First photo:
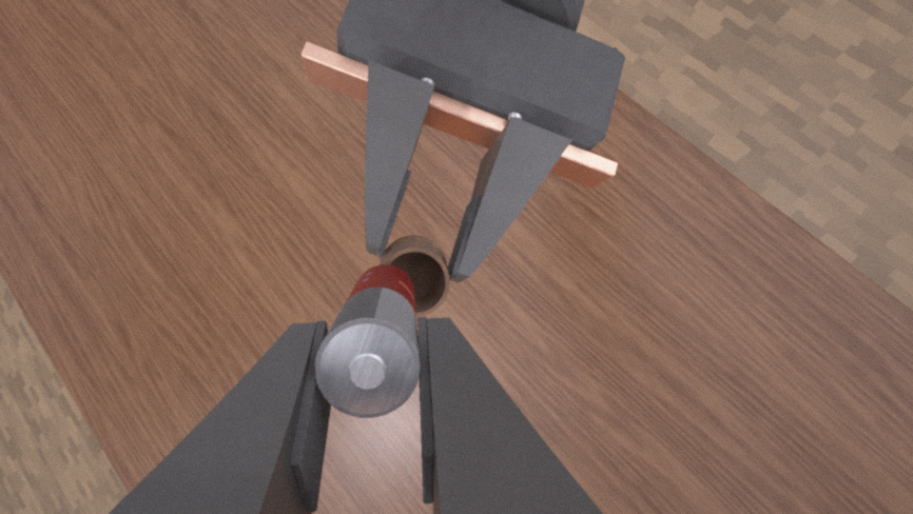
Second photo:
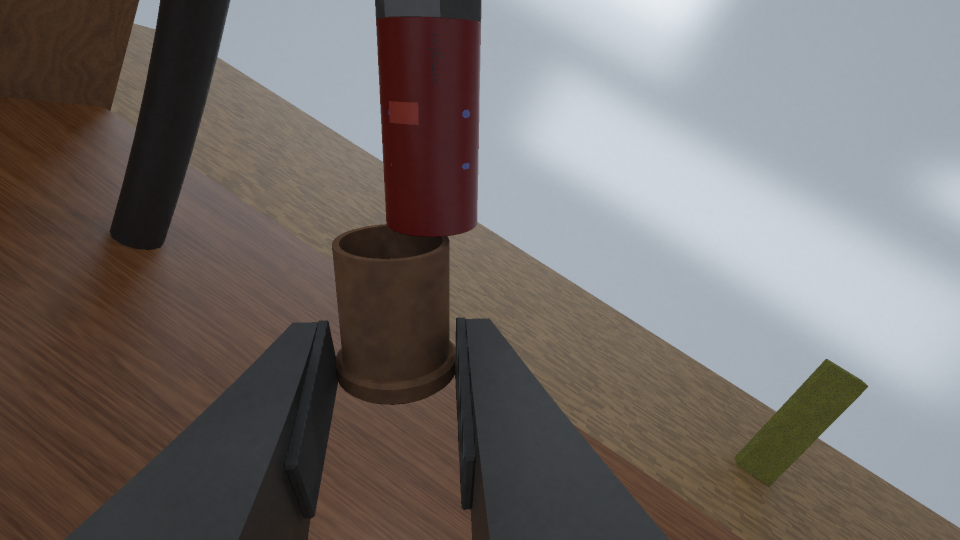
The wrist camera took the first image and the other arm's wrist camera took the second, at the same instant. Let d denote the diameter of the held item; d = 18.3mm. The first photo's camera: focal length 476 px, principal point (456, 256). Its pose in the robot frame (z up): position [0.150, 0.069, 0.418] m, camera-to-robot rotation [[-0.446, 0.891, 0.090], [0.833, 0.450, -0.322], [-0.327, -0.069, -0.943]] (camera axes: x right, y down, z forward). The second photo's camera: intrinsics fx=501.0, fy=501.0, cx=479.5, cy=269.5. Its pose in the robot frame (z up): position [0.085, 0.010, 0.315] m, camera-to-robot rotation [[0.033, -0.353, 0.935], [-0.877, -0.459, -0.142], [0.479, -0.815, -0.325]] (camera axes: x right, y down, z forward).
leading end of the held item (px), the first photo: (384, 293)
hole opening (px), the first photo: (414, 282)
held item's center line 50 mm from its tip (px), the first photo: (373, 343)
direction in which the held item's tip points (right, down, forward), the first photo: [-0.10, -0.13, 0.99]
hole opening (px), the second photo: (391, 240)
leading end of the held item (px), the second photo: (432, 224)
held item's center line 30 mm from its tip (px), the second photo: (429, 64)
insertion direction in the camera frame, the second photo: [-0.02, 0.93, 0.38]
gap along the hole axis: 1.4 mm
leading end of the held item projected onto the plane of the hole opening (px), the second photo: (432, 231)
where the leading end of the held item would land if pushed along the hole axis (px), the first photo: (384, 292)
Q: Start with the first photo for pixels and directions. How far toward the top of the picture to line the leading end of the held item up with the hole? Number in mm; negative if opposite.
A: 3.0
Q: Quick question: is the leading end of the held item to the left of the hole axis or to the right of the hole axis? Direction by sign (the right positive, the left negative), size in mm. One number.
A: -9.3
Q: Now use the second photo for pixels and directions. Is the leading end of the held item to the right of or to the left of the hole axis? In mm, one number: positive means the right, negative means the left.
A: 8.0
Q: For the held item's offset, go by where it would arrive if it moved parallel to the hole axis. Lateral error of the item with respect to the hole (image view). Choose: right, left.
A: Right
